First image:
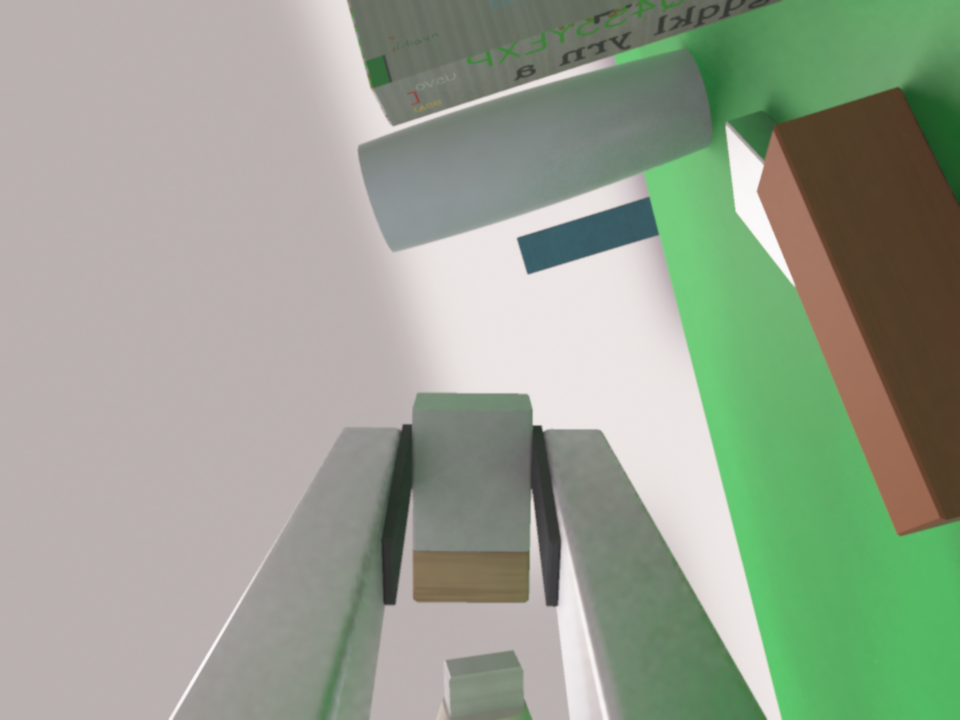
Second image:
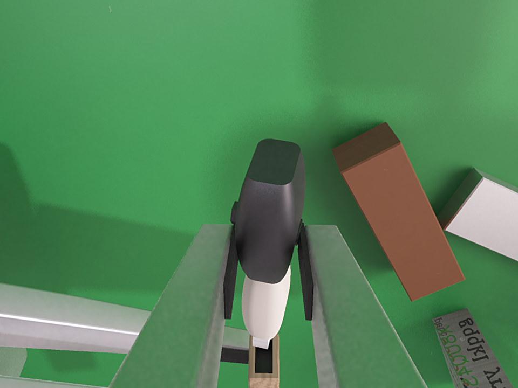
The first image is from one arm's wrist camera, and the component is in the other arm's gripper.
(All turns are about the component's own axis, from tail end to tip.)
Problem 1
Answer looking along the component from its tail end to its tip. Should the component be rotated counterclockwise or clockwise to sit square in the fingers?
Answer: Counterclockwise
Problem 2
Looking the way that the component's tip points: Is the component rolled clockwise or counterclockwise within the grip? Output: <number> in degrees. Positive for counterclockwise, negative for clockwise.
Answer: -11.9
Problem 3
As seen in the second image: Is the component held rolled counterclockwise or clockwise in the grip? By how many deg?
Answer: 11.9° clockwise
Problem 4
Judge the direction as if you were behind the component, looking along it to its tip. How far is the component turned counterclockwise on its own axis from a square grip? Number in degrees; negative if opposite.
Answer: -11.9
